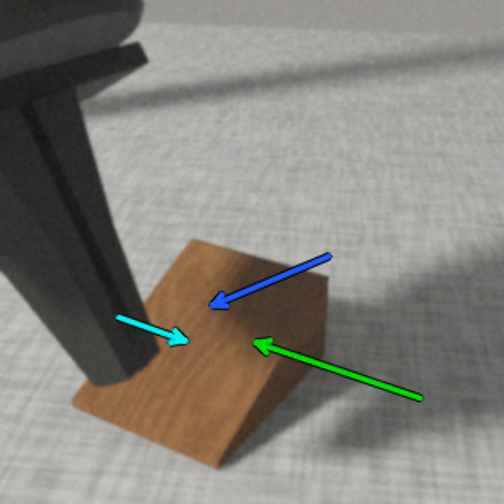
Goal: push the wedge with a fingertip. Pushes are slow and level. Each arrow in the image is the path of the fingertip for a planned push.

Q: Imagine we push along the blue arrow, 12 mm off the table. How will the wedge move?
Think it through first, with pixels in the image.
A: The push goes from (328, 256) to (212, 305).
In the image, it goes mostly left.
The center of mass is at (220, 339). Projected to the push's height, it's at (220, 334).
The push's line passes above the center of mass.
Pushing left, above the center of mass, turns it counterclockwise.
Answer: It slides, and turns counterclockwise by about 20° (seen from above).
